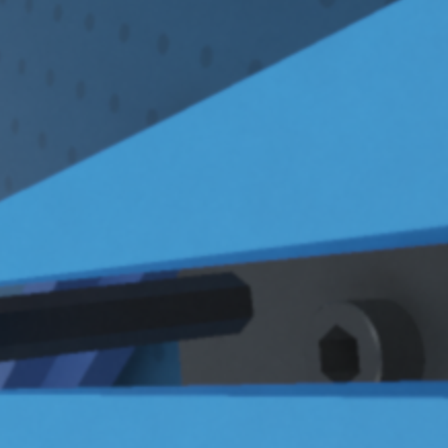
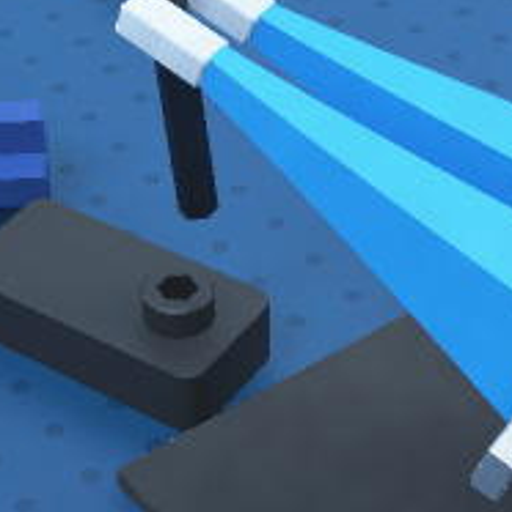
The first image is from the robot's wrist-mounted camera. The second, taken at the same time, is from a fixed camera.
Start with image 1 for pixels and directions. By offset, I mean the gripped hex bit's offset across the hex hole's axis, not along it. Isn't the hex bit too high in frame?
Yes
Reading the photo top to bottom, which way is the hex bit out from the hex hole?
Toward the top
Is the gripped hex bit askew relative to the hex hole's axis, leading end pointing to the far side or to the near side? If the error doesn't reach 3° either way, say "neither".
near side
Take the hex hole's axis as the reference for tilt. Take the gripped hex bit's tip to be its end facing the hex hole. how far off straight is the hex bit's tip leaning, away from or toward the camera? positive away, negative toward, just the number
-4°
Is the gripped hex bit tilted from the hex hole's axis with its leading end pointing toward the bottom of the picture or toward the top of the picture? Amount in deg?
3° up
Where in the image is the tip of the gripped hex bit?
(239,302)
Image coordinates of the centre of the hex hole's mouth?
(338,356)
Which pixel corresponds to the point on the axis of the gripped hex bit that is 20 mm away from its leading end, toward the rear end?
(114,316)
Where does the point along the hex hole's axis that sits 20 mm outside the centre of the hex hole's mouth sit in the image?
(224,364)
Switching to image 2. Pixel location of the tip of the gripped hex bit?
(198,209)
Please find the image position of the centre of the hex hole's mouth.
(177,287)
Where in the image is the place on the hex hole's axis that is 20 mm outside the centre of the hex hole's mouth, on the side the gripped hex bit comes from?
(174,220)
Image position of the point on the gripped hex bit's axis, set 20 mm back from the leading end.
(187,140)
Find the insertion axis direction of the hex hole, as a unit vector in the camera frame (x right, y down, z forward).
[0.07, 0.85, 0.52]
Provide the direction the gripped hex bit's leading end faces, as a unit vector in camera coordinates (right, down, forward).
[0.16, 0.84, 0.52]
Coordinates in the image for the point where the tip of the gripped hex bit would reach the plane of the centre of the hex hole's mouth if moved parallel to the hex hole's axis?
(201,266)
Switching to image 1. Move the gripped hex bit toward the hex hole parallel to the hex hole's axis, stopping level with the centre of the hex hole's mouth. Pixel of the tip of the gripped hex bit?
(335,297)
